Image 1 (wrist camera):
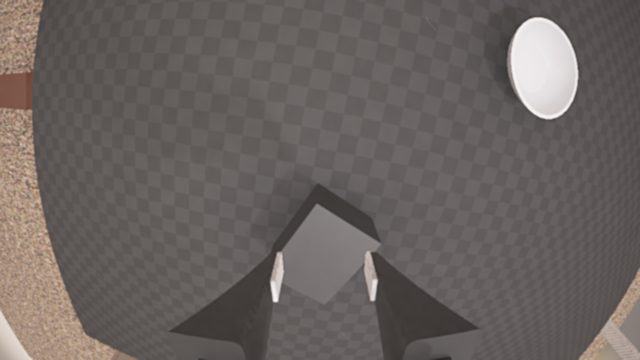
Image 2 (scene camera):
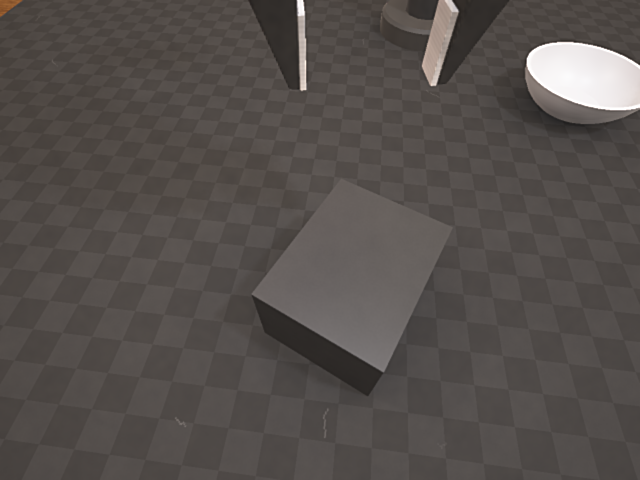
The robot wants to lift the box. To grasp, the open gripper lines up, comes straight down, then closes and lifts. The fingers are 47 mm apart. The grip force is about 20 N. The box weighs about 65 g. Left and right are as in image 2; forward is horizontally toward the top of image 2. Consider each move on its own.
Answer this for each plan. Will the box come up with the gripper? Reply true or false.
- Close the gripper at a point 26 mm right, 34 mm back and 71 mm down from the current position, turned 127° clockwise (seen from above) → false
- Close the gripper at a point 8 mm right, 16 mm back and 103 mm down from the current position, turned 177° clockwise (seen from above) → false
